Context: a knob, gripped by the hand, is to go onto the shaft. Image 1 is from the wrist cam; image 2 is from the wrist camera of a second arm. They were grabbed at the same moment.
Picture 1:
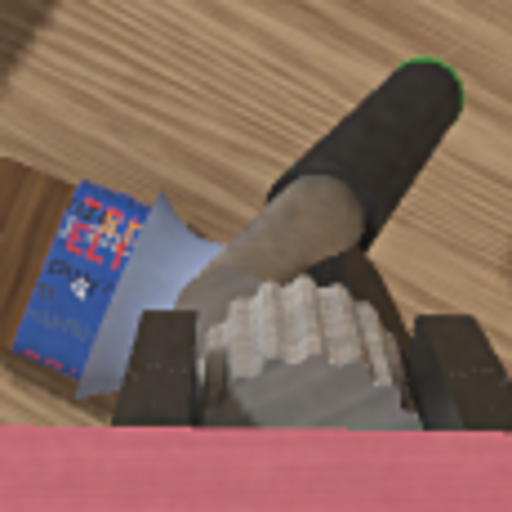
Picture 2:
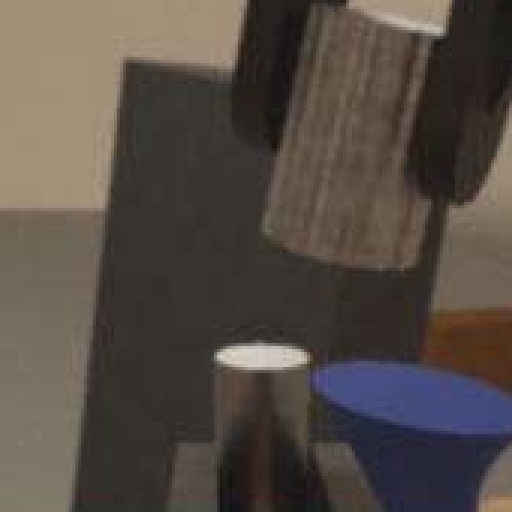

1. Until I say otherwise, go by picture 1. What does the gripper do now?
Tilt the knob's tail end 12 degrees left, pivoting on its leading end. Move the knob 7.6 mm left and 0.6 mm up in the image. Then push it straight on.

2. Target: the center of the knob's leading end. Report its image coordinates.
(299, 378)

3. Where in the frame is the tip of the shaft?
(227, 325)

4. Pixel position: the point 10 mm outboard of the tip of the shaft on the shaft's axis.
(198, 360)

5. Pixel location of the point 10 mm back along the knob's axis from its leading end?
(304, 420)

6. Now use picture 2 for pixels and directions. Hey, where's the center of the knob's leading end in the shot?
(338, 244)

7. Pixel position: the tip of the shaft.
(262, 357)

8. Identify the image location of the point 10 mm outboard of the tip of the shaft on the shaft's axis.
(263, 254)

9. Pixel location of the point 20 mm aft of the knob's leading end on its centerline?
(388, 25)

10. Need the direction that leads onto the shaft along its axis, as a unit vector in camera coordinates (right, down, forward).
[0.00, 0.98, 0.21]

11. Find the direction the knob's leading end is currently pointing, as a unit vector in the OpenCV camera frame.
[-0.19, 0.94, 0.29]

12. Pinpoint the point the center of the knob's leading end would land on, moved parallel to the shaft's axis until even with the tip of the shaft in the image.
(335, 367)

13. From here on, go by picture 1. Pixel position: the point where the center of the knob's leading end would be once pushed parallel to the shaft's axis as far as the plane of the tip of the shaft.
(326, 337)
